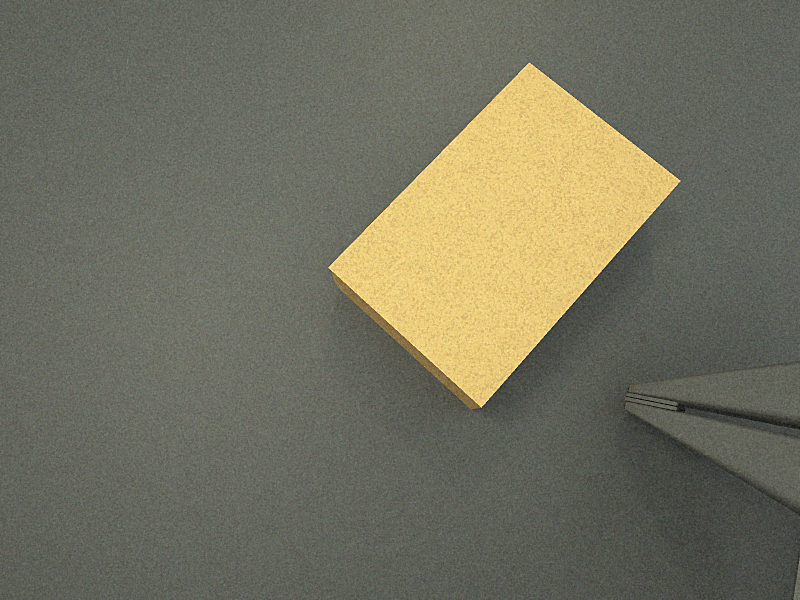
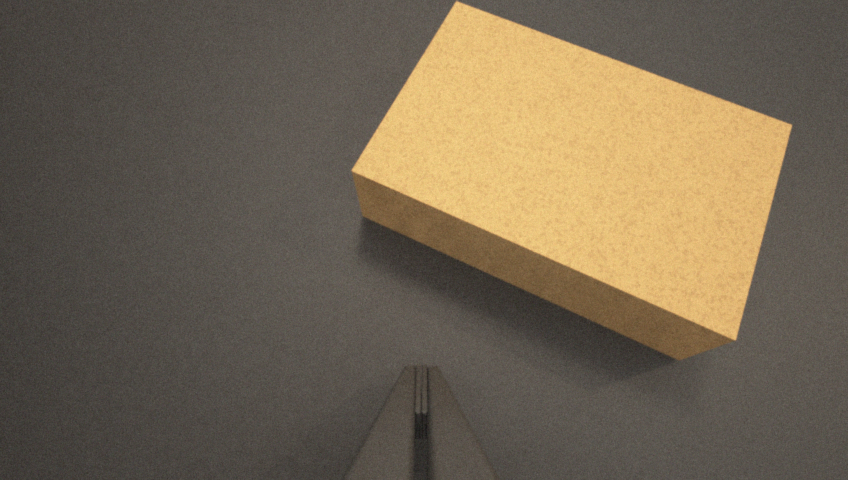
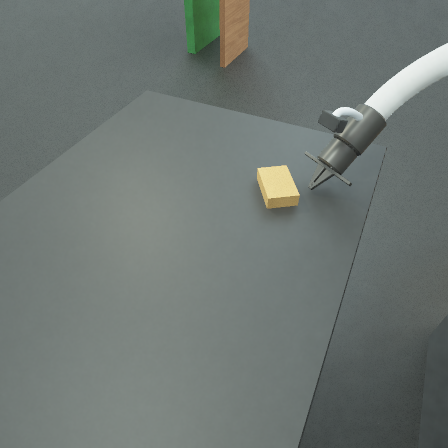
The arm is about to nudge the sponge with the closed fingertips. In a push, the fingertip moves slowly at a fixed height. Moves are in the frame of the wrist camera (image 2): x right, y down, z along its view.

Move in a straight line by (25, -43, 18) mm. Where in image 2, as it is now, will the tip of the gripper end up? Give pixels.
(514, 203)

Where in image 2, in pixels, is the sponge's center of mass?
(563, 173)

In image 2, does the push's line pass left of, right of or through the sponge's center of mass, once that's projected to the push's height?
Left of it

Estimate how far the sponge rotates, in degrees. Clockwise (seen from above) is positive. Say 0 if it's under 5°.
7

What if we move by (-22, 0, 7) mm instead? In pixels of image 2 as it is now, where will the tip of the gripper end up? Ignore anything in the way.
(334, 369)

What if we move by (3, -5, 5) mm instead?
(434, 352)

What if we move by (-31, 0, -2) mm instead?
(289, 379)
